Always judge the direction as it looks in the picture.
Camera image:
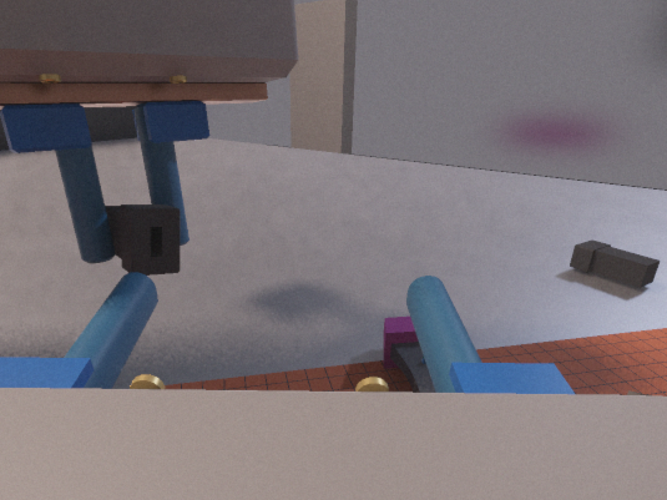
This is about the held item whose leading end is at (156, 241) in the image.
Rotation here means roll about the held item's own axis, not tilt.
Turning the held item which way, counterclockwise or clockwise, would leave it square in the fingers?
counterclockwise

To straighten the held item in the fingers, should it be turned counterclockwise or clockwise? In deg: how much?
counterclockwise, 9.5°
